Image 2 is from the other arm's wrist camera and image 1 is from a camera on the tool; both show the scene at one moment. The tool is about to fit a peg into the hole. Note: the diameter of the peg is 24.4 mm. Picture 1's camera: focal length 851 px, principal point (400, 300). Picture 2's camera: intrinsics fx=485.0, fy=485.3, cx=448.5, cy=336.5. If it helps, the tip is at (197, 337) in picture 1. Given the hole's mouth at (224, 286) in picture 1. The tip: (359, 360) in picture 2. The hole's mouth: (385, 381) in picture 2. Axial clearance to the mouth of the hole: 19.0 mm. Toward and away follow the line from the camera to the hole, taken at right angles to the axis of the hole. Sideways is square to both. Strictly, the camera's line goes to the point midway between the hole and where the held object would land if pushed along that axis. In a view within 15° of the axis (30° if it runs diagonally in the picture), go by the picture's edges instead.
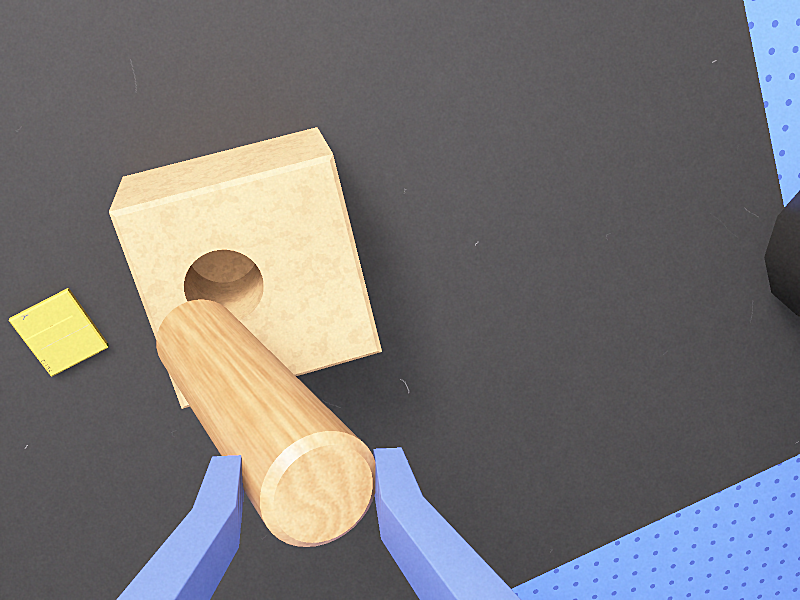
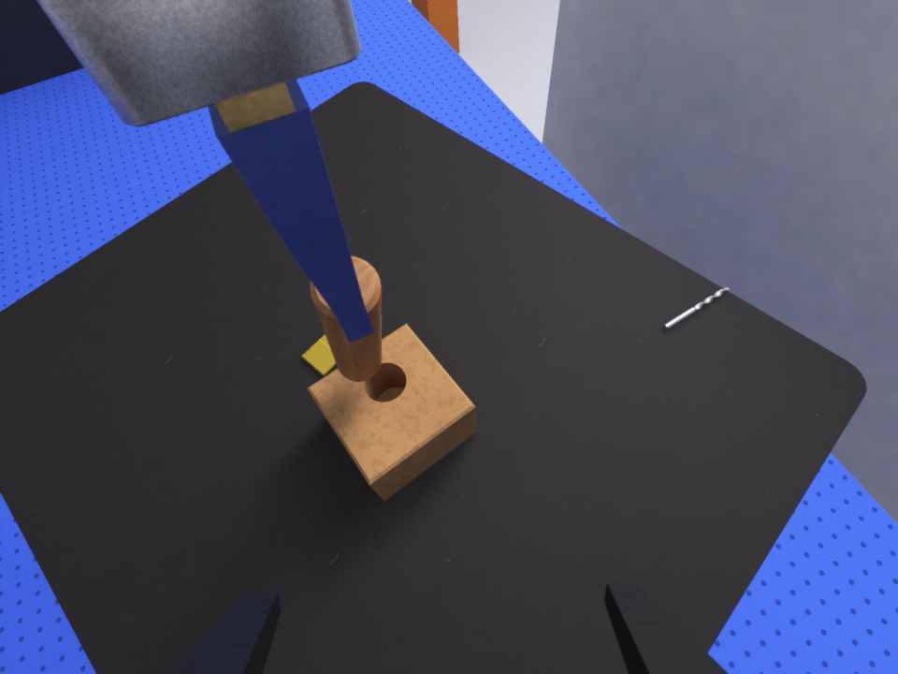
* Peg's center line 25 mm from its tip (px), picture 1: (219, 364)
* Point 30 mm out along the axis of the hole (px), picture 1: (225, 324)
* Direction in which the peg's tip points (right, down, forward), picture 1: [-0.44, -0.26, 0.86]
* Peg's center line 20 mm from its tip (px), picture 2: (357, 350)
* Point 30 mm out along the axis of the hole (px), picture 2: (374, 358)
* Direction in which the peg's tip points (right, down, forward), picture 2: [-0.13, 0.30, 0.94]
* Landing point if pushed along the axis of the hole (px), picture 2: (366, 375)
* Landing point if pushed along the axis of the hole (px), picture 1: (198, 312)
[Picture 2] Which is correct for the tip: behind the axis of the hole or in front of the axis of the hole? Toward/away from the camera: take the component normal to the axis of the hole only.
Behind
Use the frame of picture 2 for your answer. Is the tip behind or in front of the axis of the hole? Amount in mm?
9.0 mm behind
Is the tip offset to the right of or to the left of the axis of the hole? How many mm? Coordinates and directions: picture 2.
7.8 mm left
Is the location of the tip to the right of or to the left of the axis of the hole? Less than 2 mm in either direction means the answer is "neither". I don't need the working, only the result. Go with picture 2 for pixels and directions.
Left
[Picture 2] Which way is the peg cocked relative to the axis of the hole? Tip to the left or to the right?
Left
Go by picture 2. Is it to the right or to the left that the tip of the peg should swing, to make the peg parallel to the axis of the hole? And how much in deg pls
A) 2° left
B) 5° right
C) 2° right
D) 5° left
B
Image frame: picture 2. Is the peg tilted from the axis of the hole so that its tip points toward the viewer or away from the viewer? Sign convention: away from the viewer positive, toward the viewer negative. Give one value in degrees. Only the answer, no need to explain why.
15
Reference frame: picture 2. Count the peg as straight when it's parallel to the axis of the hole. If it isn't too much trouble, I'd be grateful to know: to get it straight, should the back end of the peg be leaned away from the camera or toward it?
Away
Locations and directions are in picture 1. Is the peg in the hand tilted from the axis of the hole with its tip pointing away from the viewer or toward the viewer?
Away
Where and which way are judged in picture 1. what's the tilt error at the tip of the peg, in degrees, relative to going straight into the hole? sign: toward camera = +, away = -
-7°
